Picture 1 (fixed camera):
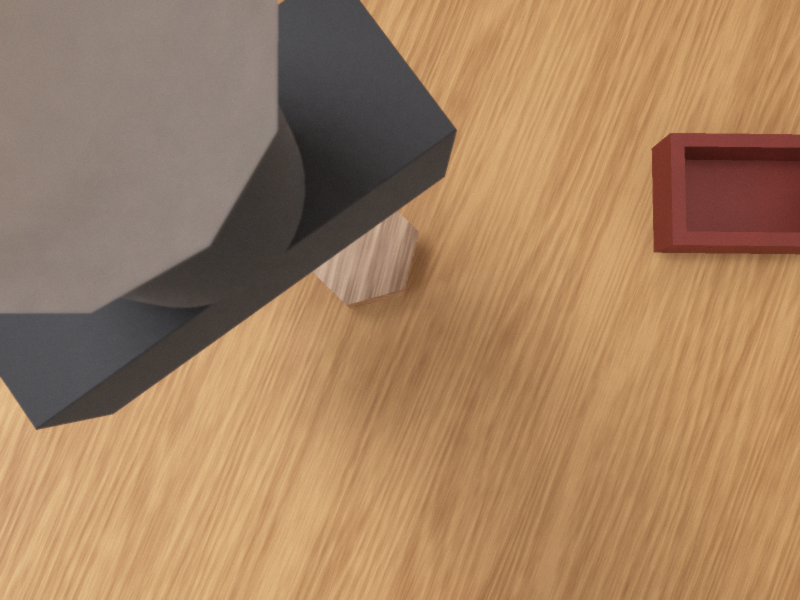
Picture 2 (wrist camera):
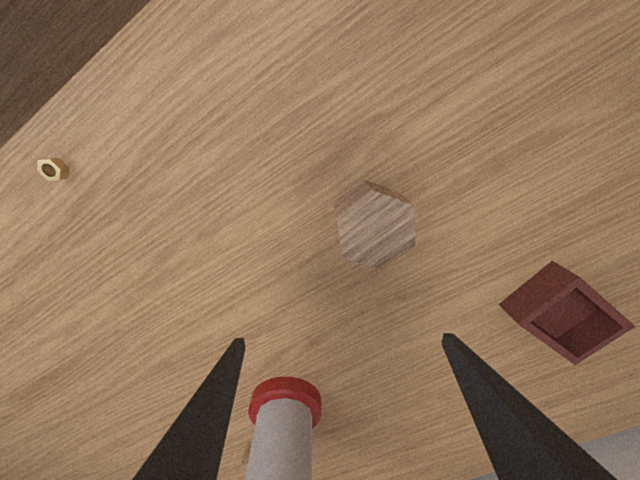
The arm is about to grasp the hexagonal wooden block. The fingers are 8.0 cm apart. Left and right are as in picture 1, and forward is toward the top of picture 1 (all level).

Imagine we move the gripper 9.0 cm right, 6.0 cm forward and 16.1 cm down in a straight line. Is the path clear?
No.
